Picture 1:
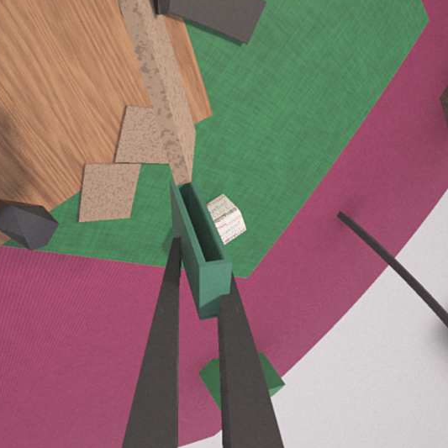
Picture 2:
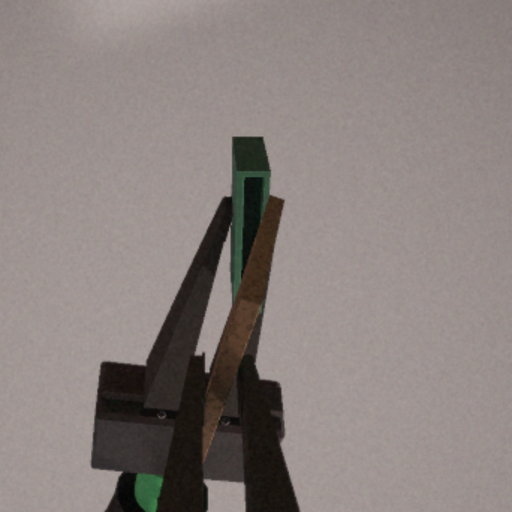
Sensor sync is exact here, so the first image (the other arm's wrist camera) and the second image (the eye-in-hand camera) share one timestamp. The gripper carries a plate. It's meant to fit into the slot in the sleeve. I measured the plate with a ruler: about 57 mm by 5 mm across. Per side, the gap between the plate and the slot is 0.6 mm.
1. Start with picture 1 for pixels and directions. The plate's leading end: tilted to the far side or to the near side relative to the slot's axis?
near side
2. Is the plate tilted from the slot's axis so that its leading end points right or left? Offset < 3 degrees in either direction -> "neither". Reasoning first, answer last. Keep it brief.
Leading end at (187, 153)
50 mm back along its center line: (151, 29)
If it were straight, that would be at (183, 24)
The difference has a component of 33.0 px left
At about 2.97 px/mm, that's 33.0 / 2.97 = 11.1 mm
Its rear end leans asin(11.1 / 50) = 13° that way, so its leading end points right
So: right
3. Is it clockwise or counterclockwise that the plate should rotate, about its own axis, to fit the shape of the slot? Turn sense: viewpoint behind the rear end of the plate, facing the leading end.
counterclockwise
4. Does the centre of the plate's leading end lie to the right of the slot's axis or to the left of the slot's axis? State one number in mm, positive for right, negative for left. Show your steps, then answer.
Leading end at (187, 153), slot at (195, 213)
Gap along the axis ≈ 24.5 mm
Pushed straight in, it lands at (189, 205)
Its miss has a component of 6.6 px left
Scale that way ≈ 2.38 px/mm
Offset = 6.6 / 2.38 = 2.8 mm
So: -2.8
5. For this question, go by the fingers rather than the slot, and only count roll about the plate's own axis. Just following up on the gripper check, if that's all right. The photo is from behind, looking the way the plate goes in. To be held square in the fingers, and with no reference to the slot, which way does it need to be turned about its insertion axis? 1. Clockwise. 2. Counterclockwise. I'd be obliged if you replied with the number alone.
2
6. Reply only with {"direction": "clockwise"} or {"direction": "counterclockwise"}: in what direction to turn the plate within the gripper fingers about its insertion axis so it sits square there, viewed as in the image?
{"direction": "counterclockwise"}
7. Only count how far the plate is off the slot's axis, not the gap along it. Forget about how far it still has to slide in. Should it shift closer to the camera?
Yes
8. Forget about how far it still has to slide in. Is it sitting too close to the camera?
No
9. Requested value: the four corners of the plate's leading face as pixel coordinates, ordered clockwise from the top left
(185, 134), (195, 132), (191, 182), (175, 185)
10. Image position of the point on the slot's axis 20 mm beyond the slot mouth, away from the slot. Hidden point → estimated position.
(195, 170)
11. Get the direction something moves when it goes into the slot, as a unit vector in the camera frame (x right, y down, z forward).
[0.04, 0.71, 0.70]
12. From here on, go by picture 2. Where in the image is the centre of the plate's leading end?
(251, 272)
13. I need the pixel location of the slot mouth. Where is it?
(250, 247)
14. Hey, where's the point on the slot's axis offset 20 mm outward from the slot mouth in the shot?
(254, 279)
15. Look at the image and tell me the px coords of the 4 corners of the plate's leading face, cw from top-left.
(269, 194), (284, 199), (235, 340), (222, 336)
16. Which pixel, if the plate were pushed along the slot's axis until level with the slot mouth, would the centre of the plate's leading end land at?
(247, 232)
